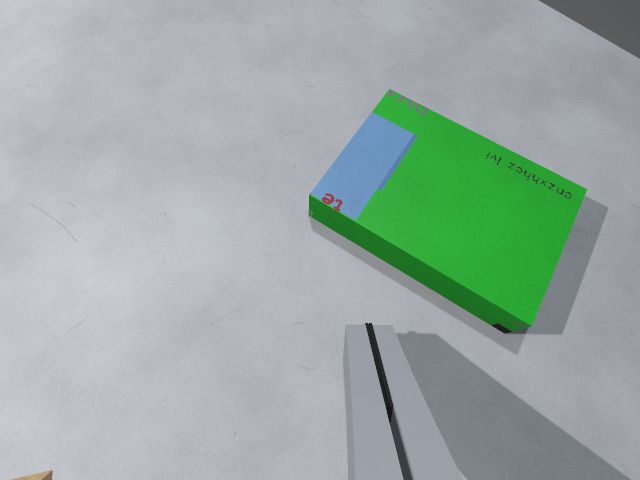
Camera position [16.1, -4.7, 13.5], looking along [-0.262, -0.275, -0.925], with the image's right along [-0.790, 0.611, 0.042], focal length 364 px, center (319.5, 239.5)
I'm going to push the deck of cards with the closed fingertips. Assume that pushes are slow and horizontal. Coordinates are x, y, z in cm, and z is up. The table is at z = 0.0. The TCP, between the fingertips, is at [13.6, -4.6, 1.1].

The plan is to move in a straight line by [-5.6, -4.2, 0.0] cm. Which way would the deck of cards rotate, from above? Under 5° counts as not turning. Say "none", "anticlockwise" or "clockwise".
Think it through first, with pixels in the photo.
The push goes from [366, 340] to [403, 170].
In the photo, it goes mostly up.
The center of mass is at [443, 202].
The push's line passes left of the center of mass.
Pushing up, left of the center of mass, turns it clockwise.
Answer: clockwise

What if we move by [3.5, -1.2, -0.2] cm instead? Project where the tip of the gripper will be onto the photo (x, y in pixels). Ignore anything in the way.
[259, 378]
